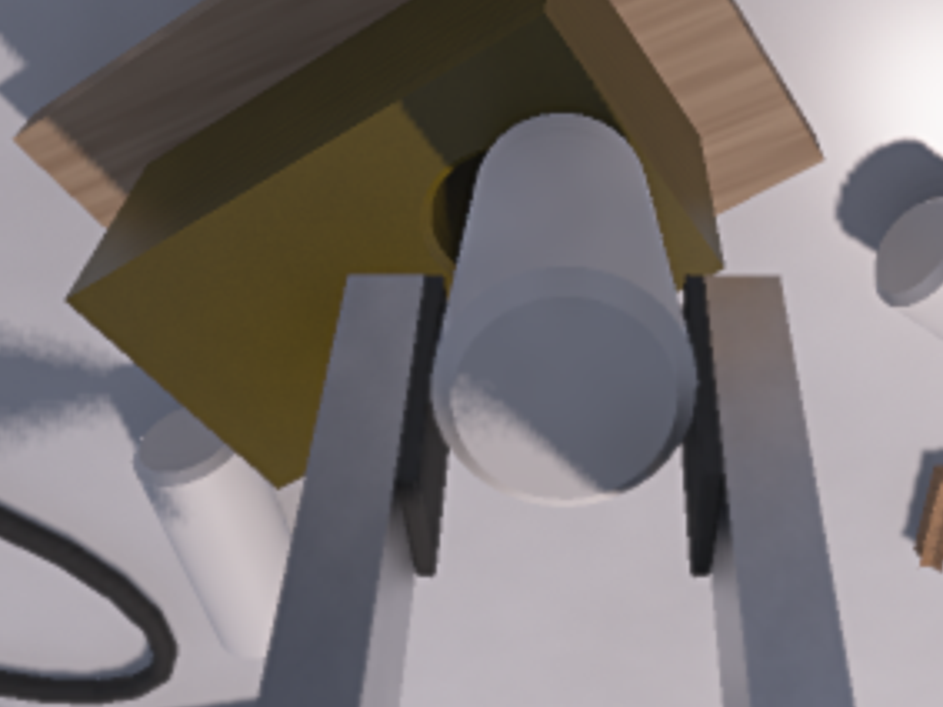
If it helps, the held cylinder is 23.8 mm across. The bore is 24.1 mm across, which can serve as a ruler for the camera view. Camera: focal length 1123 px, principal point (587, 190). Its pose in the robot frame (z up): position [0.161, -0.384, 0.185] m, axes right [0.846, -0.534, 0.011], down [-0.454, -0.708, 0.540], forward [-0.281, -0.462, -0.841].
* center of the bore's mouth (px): (512, 224)
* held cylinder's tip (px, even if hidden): (561, 192)
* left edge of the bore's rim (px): (429, 220)
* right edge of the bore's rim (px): (595, 228)
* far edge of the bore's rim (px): (510, 290)
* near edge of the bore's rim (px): (515, 154)
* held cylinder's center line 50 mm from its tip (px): (564, 344)
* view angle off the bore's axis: 35°
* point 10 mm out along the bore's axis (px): (509, 265)
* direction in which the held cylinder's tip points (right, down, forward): [-0.03, -0.30, 0.96]
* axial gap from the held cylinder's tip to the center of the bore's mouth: 2.8 mm
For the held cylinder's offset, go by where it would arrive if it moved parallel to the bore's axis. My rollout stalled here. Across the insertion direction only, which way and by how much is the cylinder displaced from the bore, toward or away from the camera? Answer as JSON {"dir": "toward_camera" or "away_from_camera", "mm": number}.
{"dir": "toward_camera", "mm": 7.8}
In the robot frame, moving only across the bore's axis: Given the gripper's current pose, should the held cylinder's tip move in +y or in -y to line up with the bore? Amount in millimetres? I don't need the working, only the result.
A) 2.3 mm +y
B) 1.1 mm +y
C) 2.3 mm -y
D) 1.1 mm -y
C
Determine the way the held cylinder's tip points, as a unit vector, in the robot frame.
[-0.16, -0.22, -0.96]
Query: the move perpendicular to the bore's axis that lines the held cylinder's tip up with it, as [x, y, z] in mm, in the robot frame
[-10.0, -2.3, 0.0]
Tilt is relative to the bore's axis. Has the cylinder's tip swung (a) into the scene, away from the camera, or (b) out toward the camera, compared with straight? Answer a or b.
a
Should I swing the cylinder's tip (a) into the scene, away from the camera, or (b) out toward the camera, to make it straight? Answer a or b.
b
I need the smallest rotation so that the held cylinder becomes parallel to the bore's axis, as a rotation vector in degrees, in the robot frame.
[13, -9, 0]
